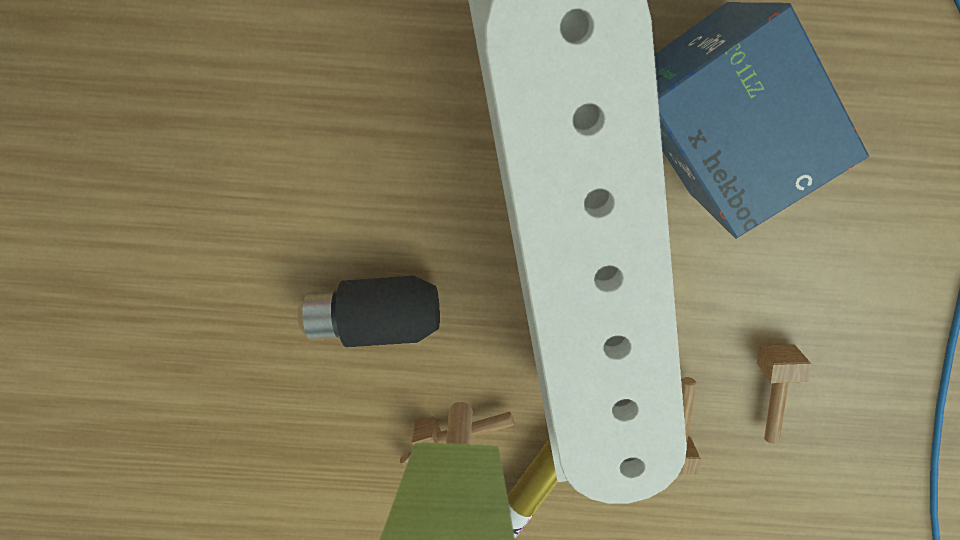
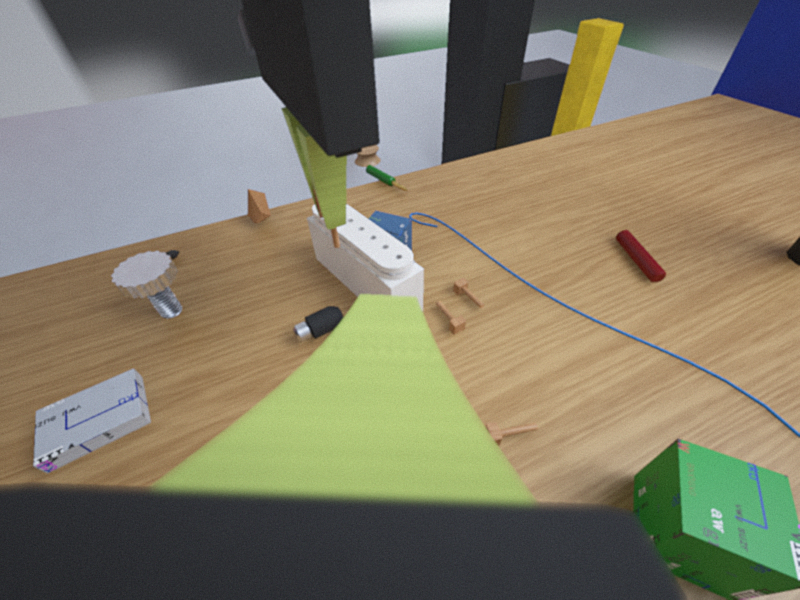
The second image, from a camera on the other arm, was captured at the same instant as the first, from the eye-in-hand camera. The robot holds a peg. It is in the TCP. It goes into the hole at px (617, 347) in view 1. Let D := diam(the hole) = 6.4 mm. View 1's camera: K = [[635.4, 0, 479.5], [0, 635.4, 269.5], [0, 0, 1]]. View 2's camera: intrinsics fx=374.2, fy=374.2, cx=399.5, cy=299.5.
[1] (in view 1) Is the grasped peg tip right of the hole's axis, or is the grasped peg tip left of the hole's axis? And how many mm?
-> Left, 37 mm
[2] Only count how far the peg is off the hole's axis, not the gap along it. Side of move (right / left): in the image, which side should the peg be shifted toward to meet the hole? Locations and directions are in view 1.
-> Right
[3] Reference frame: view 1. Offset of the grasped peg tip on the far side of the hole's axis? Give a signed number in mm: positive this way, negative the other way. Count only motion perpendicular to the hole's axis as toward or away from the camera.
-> 5
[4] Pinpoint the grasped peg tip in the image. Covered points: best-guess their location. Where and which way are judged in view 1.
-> [460, 410]
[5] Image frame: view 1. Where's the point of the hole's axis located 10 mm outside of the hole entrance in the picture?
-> [625, 370]
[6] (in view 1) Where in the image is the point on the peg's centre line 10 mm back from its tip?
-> [458, 438]
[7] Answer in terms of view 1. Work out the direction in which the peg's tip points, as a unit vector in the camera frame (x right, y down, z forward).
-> [0.02, -0.39, 0.92]
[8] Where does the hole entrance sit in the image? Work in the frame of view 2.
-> [372, 237]
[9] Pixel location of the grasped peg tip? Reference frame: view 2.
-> [337, 246]
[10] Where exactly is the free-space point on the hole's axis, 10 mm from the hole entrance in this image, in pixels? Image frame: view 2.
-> [371, 228]
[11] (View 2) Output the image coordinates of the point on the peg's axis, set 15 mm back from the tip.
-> [334, 231]
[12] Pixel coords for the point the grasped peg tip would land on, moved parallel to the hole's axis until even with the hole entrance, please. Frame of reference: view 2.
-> [339, 257]
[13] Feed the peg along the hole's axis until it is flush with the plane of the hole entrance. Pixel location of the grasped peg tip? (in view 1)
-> [463, 382]
